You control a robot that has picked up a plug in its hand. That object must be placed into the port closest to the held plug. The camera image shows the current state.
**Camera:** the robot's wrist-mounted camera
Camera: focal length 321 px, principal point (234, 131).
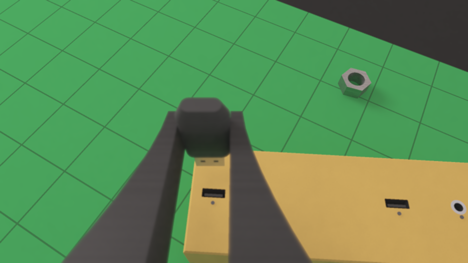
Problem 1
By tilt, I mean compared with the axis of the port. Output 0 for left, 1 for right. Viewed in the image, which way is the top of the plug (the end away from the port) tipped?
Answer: 0

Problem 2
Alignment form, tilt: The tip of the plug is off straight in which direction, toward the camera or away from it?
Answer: The tip is off straight by 3° away from the camera.
